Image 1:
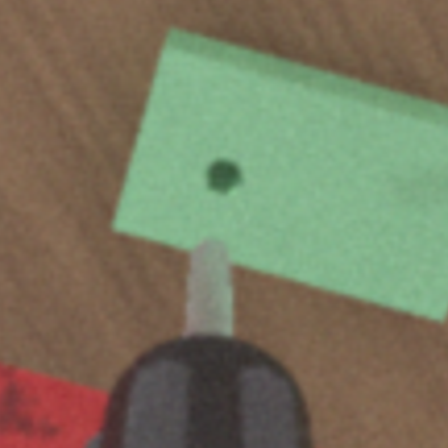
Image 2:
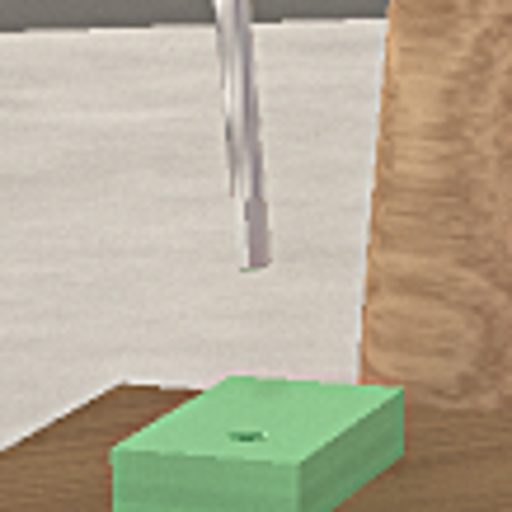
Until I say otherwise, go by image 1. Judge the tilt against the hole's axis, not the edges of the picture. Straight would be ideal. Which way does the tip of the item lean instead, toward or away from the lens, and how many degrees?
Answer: Away from the lens, 5.0°
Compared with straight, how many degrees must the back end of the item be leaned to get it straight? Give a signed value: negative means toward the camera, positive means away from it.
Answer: +5.0°
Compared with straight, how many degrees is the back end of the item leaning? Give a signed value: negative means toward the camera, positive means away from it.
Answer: -5.0°
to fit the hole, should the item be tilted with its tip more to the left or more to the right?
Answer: right
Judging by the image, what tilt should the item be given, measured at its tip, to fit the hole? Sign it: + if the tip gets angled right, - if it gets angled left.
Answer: 2.1°
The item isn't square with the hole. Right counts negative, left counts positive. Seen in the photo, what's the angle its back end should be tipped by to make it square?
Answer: 2.1°
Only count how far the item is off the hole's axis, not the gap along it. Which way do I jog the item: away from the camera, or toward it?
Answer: toward
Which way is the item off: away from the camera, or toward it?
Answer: away
